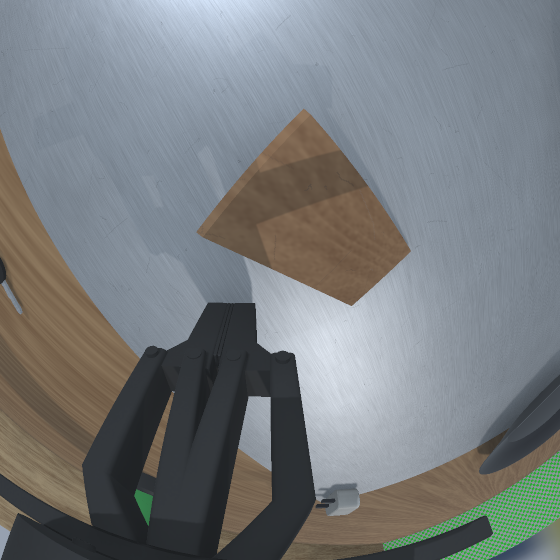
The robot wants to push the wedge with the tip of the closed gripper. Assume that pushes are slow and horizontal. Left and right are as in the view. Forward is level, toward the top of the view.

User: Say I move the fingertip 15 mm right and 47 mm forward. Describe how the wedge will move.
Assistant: It slides, and turns clockwise by about 15° (seen from above).
